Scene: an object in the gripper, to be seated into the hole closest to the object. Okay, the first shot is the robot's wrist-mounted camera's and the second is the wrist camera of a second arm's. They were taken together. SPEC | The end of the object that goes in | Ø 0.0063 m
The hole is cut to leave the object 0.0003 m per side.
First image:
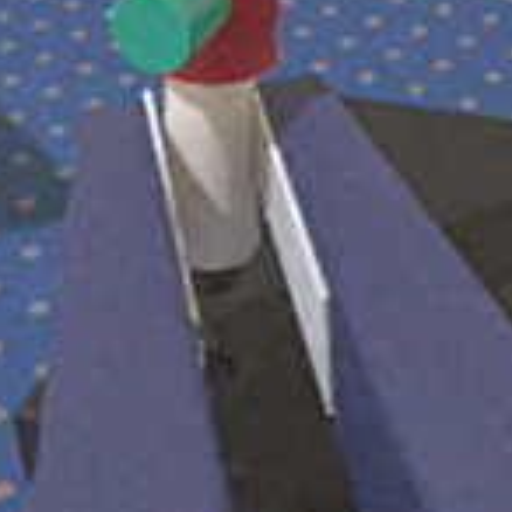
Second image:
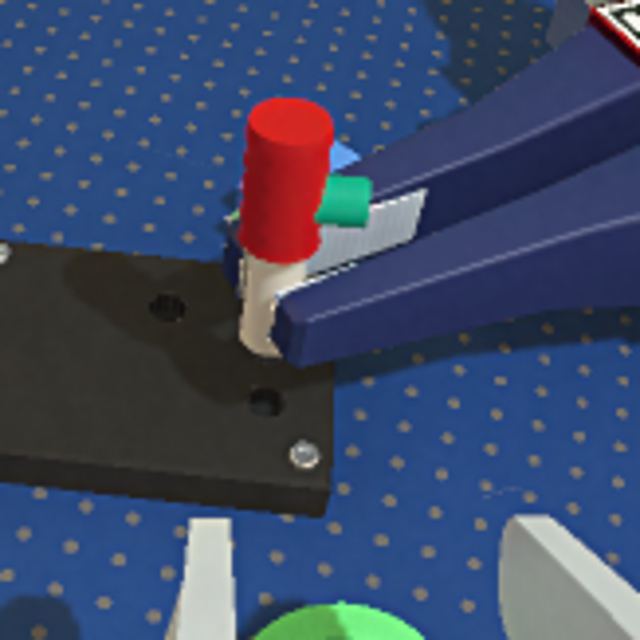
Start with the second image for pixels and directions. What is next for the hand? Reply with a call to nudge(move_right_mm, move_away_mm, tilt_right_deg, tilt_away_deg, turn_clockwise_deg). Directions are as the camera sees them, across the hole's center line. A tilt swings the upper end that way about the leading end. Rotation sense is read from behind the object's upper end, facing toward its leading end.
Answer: nudge(1.3, -1.2, 3, -4, 0)
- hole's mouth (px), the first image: (204, 367)
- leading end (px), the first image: (209, 278)
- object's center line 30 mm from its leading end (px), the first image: (211, 27)
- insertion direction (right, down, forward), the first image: [0.09, 0.87, 0.48]
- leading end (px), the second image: (267, 354)
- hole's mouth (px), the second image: (266, 400)
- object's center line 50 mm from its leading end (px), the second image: (291, 121)
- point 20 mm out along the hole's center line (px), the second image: (279, 331)
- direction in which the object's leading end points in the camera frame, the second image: [-0.02, 0.65, 0.76]
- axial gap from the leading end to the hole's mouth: 0.0118 m
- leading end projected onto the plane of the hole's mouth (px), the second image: (260, 394)
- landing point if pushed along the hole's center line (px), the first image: (219, 363)
